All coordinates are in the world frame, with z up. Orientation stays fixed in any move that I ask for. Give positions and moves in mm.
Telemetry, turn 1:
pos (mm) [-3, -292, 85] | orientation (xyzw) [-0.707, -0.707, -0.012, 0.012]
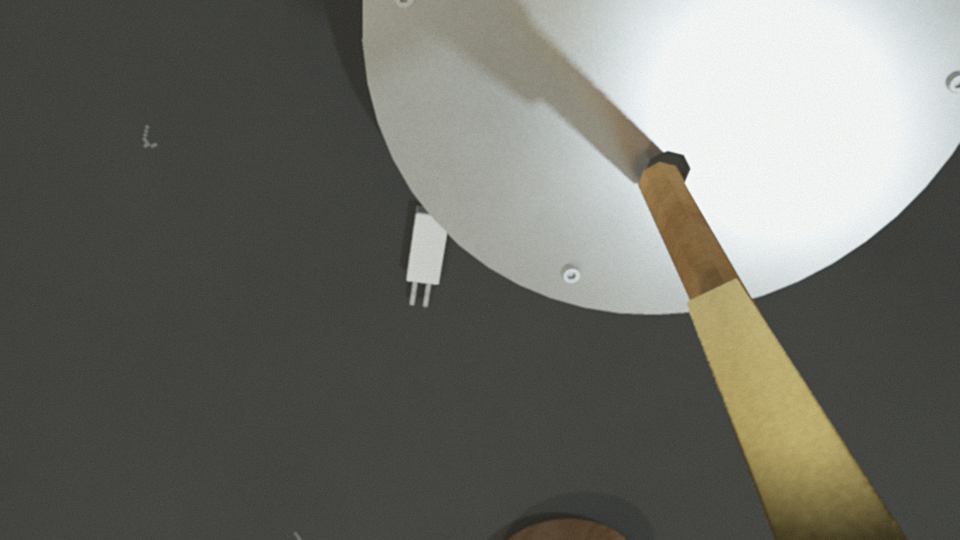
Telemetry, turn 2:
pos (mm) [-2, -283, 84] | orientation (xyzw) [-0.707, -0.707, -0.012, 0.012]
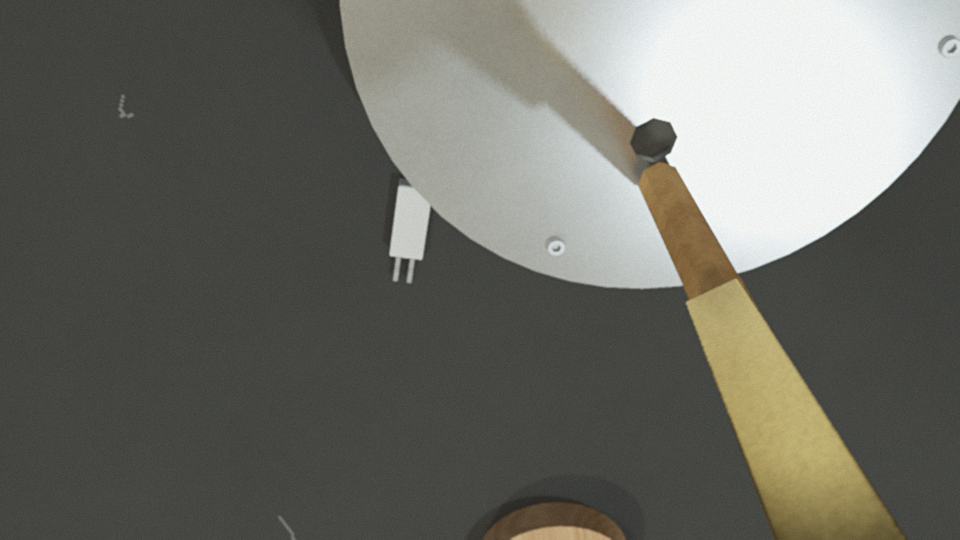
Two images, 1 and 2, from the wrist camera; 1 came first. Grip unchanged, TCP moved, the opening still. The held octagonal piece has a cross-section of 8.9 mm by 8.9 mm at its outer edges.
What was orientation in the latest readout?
[-0.707, -0.707, -0.012, 0.012]
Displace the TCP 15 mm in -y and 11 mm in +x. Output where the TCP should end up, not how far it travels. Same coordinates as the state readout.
[9, -298, 84]
